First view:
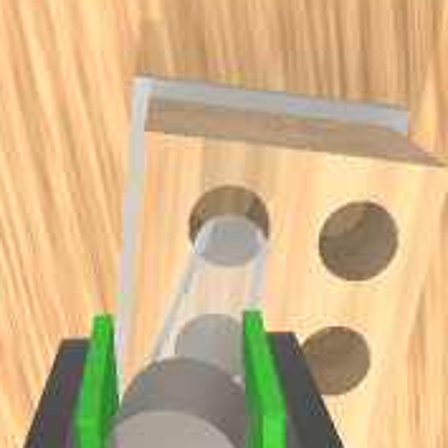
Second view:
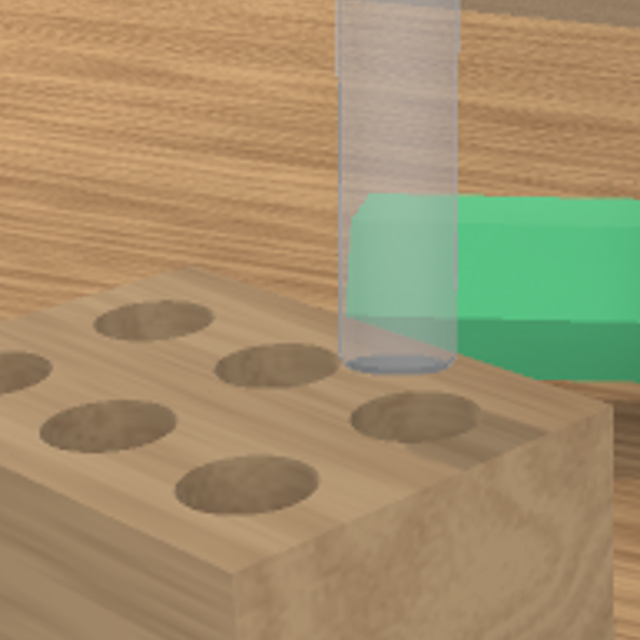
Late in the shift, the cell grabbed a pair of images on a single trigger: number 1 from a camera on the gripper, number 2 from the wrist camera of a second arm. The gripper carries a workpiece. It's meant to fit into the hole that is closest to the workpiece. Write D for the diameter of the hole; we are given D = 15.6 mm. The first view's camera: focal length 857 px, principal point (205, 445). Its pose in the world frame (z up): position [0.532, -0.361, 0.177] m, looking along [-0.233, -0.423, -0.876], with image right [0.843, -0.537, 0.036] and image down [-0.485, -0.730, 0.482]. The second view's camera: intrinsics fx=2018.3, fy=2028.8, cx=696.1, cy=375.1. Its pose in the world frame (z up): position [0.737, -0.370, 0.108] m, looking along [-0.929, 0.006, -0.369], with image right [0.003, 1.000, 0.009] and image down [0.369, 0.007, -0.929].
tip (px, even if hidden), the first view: (231, 249)
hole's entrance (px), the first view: (229, 227)
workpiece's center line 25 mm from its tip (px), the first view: (216, 303)
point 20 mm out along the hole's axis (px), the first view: (236, 258)
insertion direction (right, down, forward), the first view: [-0.04, -0.48, 0.88]
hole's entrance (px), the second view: (416, 416)
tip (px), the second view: (397, 364)
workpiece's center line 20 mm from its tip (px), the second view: (398, 193)
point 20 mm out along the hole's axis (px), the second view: (409, 253)
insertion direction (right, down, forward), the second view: [-0.01, 0.93, 0.37]
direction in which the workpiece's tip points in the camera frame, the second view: [-0.03, 0.98, 0.21]
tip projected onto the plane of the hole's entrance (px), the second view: (400, 412)
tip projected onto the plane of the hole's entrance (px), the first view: (229, 240)

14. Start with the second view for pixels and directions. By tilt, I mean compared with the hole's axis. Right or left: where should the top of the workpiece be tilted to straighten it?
left

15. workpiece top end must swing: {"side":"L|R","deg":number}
{"side":"L","deg":3}

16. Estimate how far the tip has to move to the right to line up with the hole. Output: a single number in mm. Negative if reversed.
2

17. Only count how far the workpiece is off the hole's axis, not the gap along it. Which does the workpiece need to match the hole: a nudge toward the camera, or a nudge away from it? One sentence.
It needs a nudge toward the camera.

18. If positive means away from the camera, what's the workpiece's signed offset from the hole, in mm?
+2 mm

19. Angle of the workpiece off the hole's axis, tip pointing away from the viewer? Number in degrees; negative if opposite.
-10
